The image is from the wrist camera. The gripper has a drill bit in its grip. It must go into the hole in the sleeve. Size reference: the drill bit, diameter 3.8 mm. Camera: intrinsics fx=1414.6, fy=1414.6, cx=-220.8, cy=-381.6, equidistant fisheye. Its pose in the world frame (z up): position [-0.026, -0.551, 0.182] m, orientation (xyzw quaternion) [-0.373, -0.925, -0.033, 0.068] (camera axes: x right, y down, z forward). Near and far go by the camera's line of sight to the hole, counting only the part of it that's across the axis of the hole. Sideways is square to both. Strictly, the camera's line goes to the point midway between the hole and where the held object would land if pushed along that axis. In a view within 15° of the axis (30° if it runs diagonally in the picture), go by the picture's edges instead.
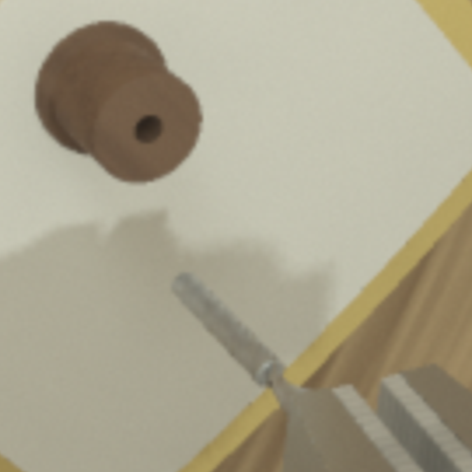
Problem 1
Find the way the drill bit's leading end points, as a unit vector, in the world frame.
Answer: [0.00, 0.00, -1.00]

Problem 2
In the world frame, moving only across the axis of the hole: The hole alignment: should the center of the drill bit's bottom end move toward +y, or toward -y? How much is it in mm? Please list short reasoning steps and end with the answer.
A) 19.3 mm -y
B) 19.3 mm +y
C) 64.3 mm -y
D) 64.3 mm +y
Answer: Move to the right ≈ 11.2 mm, along [-1.00, 0.00, 0.00]
Move further from the camera ≈ -19.3 mm, along [0.00, 1.00, 0.00]
y: 11.2 × 0.0 + -19.3 × 1.0 = -19.3 mm
So: A

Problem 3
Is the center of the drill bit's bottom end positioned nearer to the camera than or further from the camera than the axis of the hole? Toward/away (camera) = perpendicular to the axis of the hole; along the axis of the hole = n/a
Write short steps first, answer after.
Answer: Leading end at [183, 283], hole at [148, 129]
Gap along the axis ≈ 3.5 mm
Pushed straight in, it lands at [172, 272]
Its miss has a component of 118.2 px further from the camera
Scale that way ≈ 6.12 px/mm
Offset = 118.2 / 6.12 = 19.3 mm
So: further

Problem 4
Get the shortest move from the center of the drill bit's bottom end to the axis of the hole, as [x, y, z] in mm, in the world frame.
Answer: [-11.3, -19.3, 0.0]

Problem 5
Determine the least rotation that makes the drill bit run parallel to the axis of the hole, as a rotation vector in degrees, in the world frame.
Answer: [0, 0, 0]

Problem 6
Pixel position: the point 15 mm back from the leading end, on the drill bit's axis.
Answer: [231, 333]

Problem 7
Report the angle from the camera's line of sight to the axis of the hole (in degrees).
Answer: 32

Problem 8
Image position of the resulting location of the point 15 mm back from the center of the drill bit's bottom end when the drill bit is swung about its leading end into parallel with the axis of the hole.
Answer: [231, 333]

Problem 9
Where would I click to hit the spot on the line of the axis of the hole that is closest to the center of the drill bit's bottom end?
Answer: [159, 138]
